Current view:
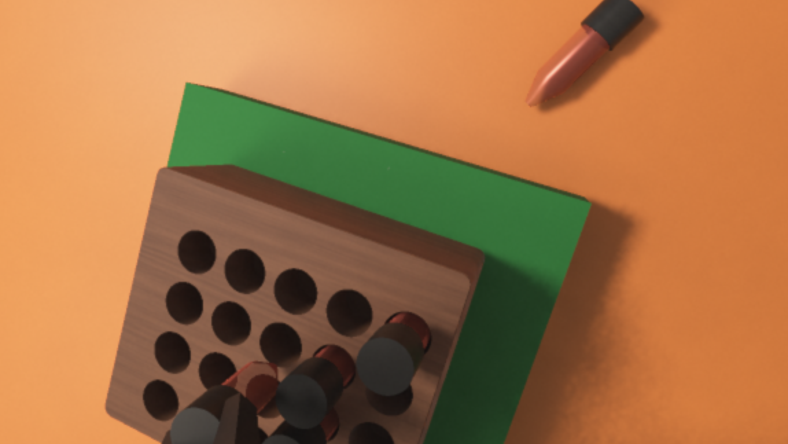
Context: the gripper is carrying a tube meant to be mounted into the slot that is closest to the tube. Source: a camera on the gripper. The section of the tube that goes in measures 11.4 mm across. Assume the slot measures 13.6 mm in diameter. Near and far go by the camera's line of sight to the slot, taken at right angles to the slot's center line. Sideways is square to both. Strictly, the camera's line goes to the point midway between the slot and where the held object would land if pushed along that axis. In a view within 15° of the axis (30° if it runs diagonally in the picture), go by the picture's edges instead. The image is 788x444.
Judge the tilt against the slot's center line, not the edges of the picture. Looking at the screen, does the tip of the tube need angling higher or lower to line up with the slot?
Lower

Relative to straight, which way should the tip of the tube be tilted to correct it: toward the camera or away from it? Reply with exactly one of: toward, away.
toward

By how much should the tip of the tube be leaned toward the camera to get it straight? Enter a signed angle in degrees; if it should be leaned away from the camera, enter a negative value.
2°

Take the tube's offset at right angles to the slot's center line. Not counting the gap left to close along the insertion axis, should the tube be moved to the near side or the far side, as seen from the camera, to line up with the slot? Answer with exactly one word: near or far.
near

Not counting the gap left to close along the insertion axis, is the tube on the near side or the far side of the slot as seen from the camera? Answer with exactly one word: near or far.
far

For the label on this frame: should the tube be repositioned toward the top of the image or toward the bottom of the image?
Top
